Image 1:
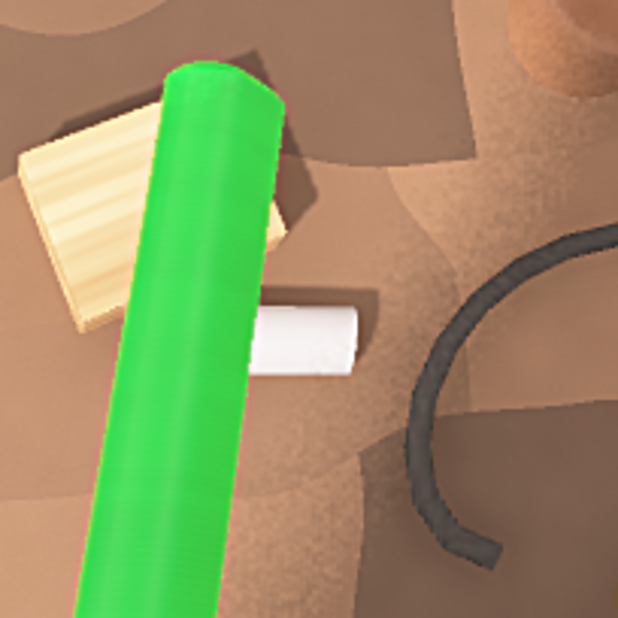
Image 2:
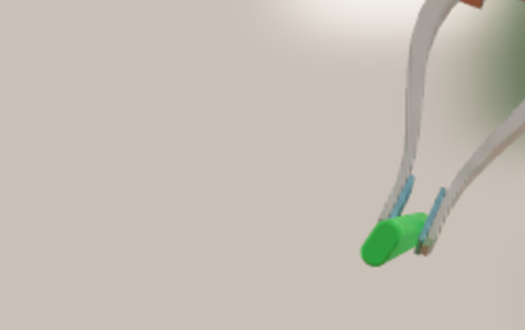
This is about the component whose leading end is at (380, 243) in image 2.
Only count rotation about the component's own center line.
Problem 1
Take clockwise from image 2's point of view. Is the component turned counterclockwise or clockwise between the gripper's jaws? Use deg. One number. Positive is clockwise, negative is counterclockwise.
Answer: 12
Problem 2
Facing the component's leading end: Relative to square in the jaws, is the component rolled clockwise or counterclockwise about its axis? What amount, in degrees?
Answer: clockwise, 12°
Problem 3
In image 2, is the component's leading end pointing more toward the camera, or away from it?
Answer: toward
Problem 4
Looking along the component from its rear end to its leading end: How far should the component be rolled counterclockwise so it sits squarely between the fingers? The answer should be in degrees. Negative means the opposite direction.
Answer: -12
